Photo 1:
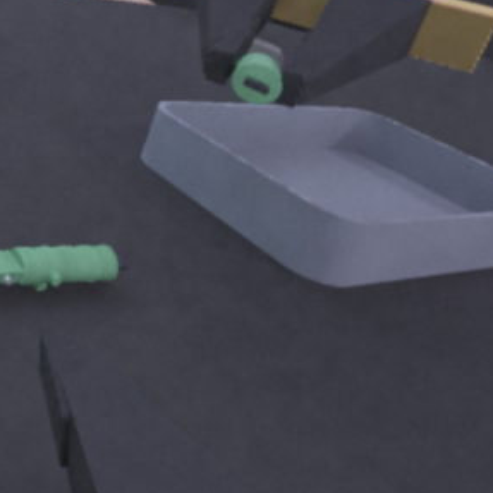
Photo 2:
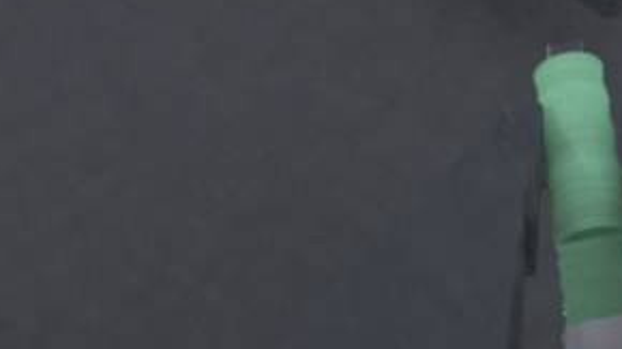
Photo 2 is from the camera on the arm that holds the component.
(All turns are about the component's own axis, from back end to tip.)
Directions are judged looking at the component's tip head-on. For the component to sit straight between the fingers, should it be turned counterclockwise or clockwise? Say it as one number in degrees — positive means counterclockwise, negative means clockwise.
7
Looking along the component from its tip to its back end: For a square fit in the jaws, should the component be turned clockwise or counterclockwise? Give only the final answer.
counterclockwise
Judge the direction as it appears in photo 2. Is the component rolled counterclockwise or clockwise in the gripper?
counterclockwise
